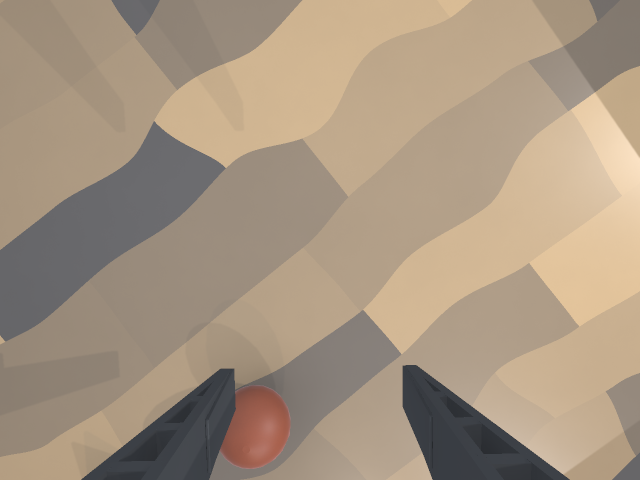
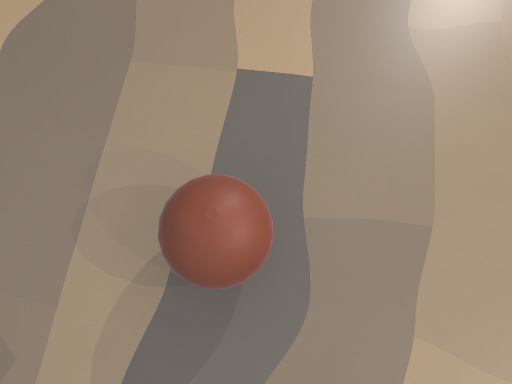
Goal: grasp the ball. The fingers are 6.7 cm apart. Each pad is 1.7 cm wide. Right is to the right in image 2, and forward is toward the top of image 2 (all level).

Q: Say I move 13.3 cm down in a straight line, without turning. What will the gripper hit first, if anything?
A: The table
